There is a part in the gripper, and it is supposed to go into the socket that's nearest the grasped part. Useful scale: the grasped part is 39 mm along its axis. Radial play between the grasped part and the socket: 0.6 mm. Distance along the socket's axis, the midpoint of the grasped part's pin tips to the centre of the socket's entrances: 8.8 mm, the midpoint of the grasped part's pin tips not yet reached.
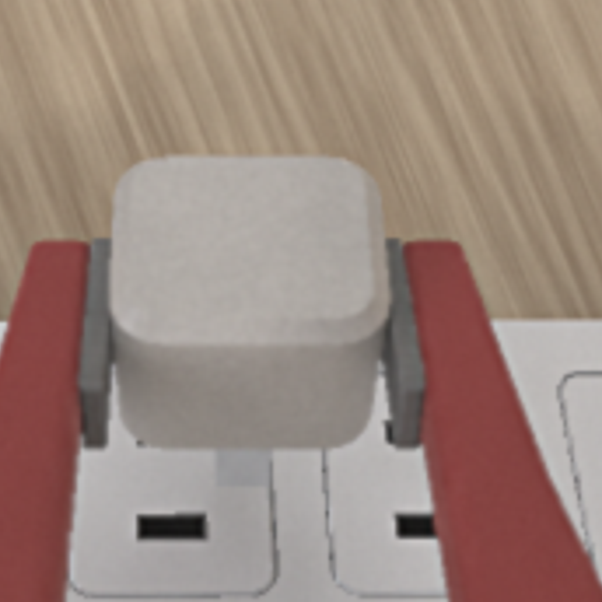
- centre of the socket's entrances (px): (171, 479)
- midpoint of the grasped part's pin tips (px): (241, 434)
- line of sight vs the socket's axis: 29°
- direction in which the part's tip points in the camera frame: [0.00, 0.62, 0.78]
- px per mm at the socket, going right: 8.3
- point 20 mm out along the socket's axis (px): (175, 390)
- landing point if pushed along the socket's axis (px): (237, 471)
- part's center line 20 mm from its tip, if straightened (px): (251, 338)
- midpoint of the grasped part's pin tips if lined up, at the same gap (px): (173, 442)
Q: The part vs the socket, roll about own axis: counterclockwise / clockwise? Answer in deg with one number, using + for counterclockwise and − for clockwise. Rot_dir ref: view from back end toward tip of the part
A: -1
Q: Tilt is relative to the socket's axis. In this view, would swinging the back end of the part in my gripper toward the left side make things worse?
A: Yes
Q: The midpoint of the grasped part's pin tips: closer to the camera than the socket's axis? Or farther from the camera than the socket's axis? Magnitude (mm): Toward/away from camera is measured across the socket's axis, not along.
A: 1.7 mm farther
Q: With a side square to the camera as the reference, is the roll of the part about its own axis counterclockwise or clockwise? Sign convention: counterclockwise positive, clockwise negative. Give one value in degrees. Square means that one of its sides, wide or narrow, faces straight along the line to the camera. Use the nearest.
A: 3
